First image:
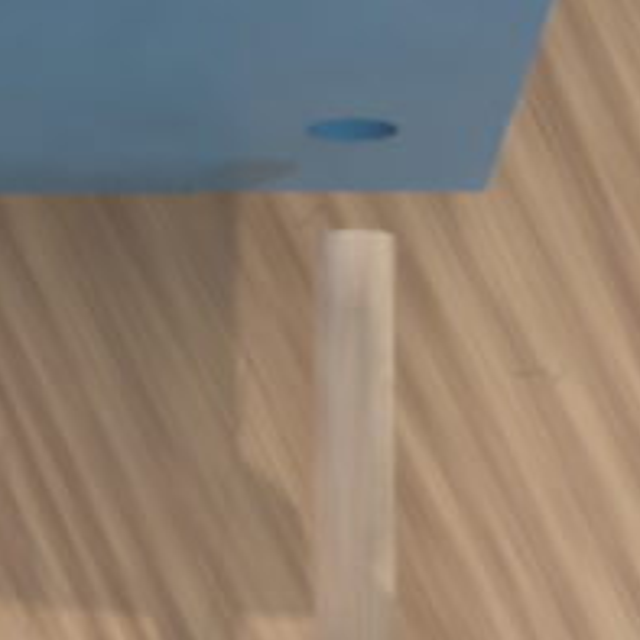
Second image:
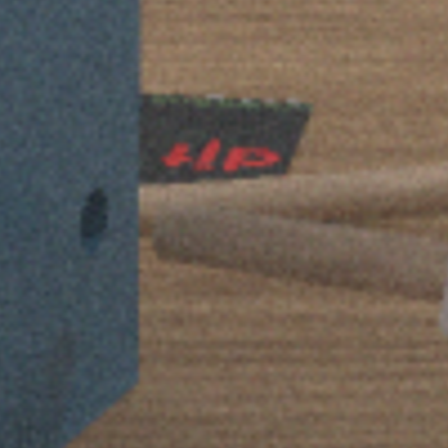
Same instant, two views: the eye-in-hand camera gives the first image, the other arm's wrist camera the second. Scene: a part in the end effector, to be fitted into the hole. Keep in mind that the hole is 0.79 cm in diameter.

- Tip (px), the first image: [354, 237]
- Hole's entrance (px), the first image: [351, 130]
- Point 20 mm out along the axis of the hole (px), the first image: [351, 371]
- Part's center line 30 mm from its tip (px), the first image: [354, 594]
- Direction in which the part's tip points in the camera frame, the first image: [0.00, -1.00, -0.09]
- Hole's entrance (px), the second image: [94, 221]
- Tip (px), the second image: [164, 230]
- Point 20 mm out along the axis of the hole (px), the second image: [255, 245]
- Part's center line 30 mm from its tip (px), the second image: [414, 267]
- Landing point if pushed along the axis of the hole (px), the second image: [94, 219]
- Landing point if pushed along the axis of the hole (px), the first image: [353, 130]
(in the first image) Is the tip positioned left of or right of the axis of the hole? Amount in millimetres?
Right, 0.2 mm
